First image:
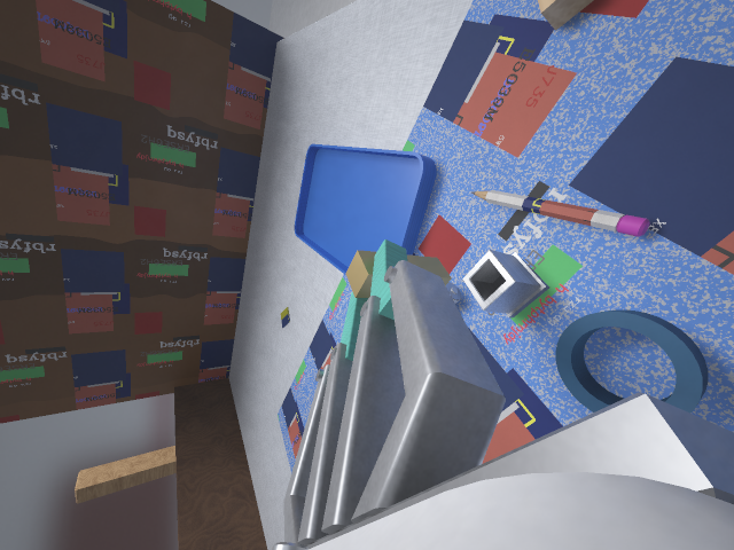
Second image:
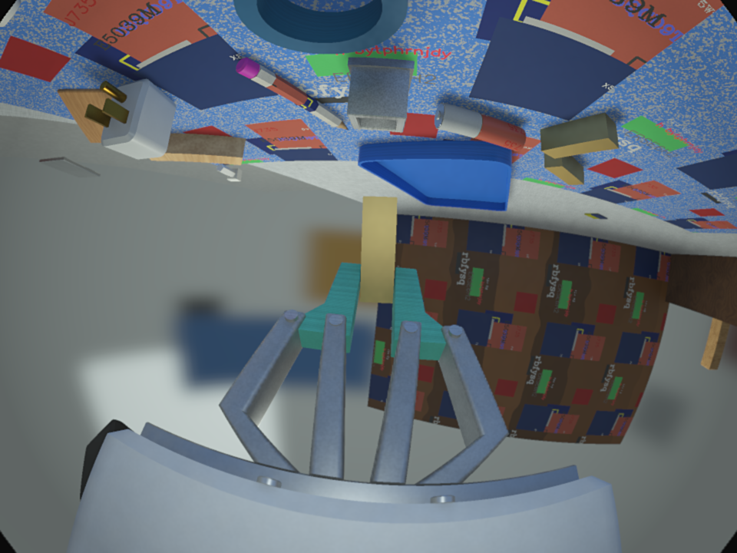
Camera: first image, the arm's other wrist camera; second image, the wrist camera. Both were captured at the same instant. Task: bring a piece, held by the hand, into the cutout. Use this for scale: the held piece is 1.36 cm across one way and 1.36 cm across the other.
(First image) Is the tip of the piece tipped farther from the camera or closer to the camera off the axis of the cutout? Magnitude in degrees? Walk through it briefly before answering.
If it were straight, the piece would be seen about 47° from end-on
It's seen about 46° from end-on
Its tail end leans 47 - 46 = 1° closer to the camera, so its tip points farther from the camera
Final answer: Farther, 1°
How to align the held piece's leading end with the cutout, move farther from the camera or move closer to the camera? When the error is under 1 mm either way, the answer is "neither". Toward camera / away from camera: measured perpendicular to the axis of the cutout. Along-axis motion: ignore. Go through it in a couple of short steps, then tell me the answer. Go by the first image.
The first image: tip at (436, 277), cutout at (486, 279)
The second image: tip at (380, 198), cutout at (377, 124)
Let g be the gap along the axis, d the offset away from the first image's camera, and s the offset downward in the first image
s ≈ 3.2 mm
In the first image it looks 21.6 mm out along the axis: 0.62 g + 0.79 d - 0.01 s = 21.6
In the second image it looks 30.8 mm out along the axis: 0.96 g + 0.2 d - 0.18 s = 30.8
Solving: g = 32.3 mm, d = 2.1 mm
Final answer: Closer
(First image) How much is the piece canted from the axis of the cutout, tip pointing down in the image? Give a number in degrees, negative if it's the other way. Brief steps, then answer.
Tip at (436, 277)
30 mm back along its center line: (384, 275)
If it were straight, that would be at (384, 268)
The difference has a component of 6.3 px down in the image
At about 2.36 px/mm, that's 6.3 / 2.36 = 2.7 mm
Its tail end leans asin(2.7 / 30) = 5° that way, so its tip points up in the image
Final answer: -5
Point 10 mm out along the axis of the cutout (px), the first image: (473, 277)
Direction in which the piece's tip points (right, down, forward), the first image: [0.86, 0.04, 0.51]
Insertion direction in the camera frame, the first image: [0.86, 0.13, 0.49]
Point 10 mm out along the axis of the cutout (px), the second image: (375, 146)
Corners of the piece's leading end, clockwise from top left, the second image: (362, 196), (397, 197), (395, 199), (365, 198)
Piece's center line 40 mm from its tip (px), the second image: (377, 290)
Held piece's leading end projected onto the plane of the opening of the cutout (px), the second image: (386, 124)
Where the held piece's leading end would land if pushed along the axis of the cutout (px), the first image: (481, 285)
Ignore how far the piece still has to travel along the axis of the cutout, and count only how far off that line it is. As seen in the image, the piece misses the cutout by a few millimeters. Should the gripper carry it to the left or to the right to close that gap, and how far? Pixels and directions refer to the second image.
To the left, 3.9 mm
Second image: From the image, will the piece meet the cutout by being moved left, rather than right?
Yes
